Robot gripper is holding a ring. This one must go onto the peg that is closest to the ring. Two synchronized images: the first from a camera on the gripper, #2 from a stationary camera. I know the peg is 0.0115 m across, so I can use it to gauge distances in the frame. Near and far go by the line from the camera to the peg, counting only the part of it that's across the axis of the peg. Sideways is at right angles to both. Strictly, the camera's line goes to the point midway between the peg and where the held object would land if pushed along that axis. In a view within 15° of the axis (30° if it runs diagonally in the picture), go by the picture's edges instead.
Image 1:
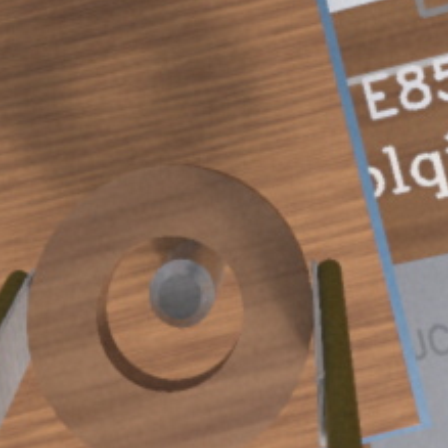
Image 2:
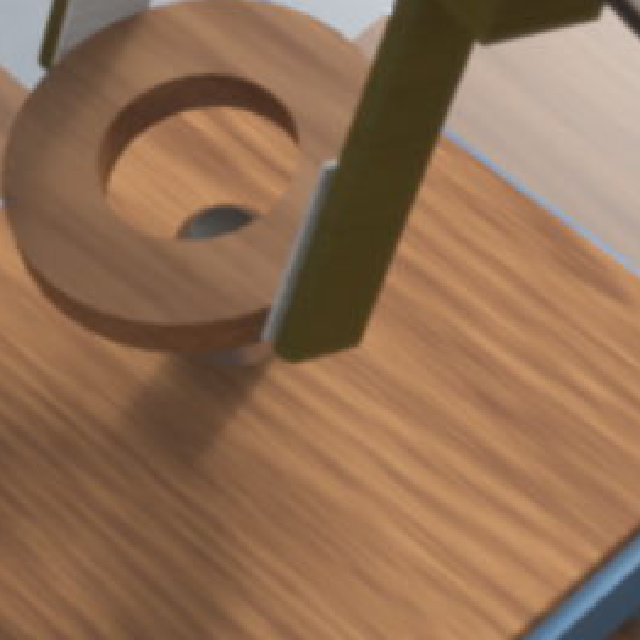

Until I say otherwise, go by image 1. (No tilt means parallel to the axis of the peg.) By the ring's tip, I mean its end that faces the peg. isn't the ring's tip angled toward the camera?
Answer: no
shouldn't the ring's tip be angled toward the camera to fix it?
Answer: yes
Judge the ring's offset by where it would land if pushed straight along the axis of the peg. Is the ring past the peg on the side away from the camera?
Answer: No
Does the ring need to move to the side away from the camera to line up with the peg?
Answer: Yes
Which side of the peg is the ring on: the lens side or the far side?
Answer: the lens side
